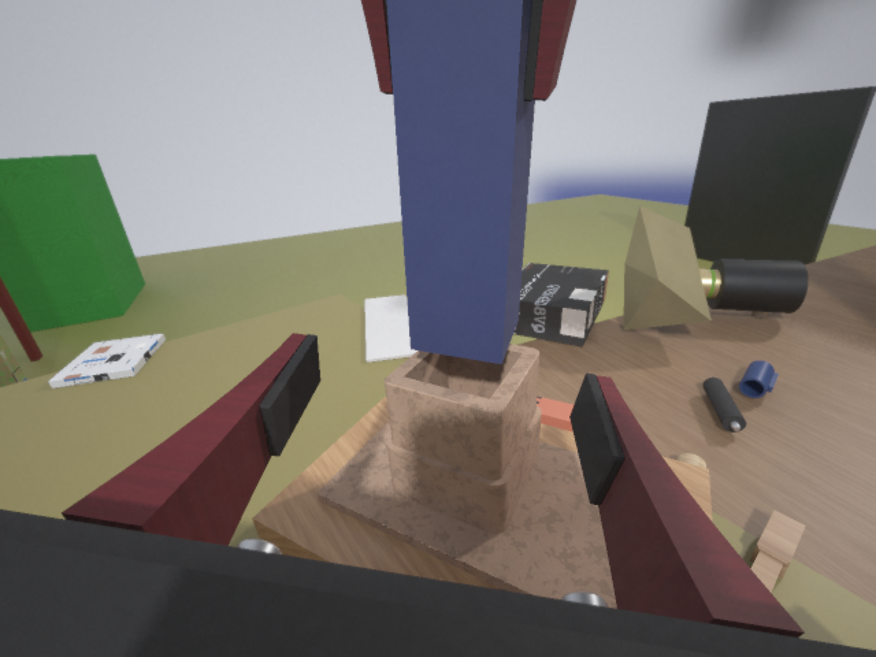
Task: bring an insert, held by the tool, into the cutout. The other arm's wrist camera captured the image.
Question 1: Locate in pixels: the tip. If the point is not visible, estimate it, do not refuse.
[467, 334]
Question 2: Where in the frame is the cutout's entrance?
[464, 364]
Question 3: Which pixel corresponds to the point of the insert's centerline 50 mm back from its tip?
[468, 183]
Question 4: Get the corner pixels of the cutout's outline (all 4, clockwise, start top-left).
[403, 376], [446, 338], [522, 353], [489, 399]
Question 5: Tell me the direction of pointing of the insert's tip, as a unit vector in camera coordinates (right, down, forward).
[0.03, 0.88, 0.47]
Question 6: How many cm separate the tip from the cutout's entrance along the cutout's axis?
0.87 cm
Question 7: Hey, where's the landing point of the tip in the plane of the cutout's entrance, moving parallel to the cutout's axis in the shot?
[468, 356]
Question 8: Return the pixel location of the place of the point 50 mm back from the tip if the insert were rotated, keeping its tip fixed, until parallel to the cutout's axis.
[463, 182]
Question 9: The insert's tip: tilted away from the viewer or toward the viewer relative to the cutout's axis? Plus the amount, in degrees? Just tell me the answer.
away, 3°
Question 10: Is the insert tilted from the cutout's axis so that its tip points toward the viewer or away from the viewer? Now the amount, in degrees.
away, 3°
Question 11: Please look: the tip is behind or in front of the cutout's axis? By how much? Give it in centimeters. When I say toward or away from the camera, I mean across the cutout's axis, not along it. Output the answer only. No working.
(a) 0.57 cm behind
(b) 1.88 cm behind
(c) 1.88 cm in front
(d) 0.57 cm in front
a
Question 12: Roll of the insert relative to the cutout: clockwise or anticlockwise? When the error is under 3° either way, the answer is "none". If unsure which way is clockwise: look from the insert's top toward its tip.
anticlockwise
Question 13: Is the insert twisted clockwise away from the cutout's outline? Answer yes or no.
No
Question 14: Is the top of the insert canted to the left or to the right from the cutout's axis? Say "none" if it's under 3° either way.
none
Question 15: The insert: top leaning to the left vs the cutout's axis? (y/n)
no
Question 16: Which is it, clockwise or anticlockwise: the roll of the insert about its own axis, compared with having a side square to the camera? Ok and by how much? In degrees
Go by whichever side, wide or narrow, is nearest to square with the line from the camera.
clockwise, 15°
